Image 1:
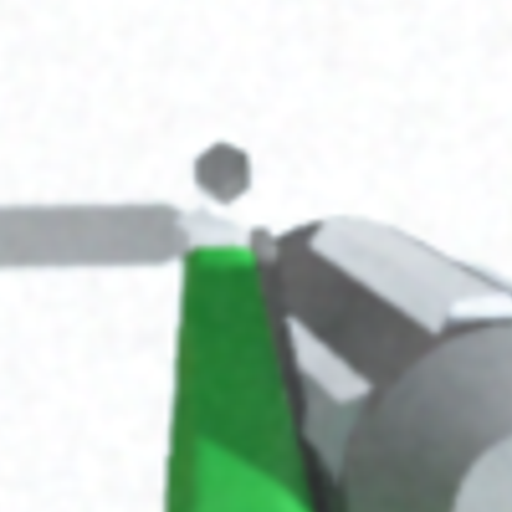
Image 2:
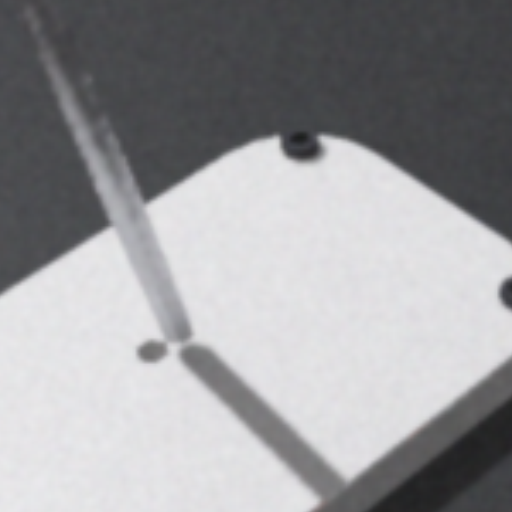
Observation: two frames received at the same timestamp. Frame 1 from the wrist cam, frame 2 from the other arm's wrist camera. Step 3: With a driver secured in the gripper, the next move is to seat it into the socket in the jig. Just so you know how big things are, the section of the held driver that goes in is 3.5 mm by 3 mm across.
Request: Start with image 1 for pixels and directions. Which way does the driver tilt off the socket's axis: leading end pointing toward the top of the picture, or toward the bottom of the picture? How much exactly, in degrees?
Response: down, 8 degrees
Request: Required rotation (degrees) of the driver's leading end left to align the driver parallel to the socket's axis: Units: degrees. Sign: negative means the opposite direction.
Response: 1
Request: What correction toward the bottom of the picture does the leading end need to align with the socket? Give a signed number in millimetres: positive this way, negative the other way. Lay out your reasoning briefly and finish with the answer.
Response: Leading end at x=202, y=237, socket at x=222, y=173
Gap along the axis ≈ 1.7 mm
Pushed straight in, it lands at x=198, y=229
Its miss has a component of 55.8 px toward the bottom of the picture
Scale that way ≈ 19.45 px/mm
Offset = 55.8 / 19.45 = 2.9 mm
=> -2.9
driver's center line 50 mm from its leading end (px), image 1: x=321, y=338
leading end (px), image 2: x=179, y=333
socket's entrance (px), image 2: x=152, y=351
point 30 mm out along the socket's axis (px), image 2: x=94, y=120
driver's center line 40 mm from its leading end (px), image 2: x=50, y=37
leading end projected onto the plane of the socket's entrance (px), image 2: x=182, y=345
